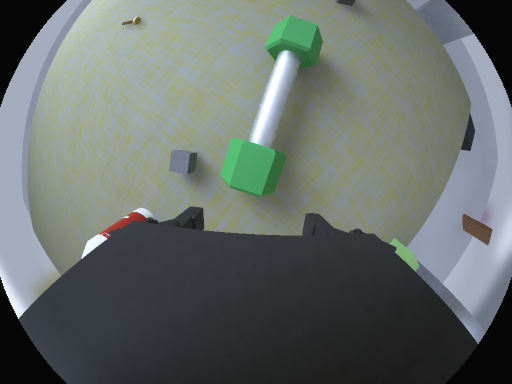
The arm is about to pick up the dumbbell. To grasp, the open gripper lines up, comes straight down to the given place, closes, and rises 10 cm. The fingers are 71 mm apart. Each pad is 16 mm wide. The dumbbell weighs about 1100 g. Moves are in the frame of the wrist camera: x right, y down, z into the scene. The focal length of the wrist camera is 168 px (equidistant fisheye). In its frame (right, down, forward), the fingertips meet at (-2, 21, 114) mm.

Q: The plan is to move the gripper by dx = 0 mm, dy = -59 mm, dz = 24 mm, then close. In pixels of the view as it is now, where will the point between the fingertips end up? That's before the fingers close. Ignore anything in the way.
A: (254, 147)

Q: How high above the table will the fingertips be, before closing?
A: 40 mm

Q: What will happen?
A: It slips out of the fingers as they lift.

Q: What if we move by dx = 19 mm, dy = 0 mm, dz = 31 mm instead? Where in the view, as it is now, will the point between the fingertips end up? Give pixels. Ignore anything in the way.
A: (275, 215)

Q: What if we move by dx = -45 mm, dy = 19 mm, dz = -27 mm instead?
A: (178, 258)

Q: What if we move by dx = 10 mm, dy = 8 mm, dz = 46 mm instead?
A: (265, 221)

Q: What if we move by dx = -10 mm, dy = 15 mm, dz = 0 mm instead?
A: (239, 241)
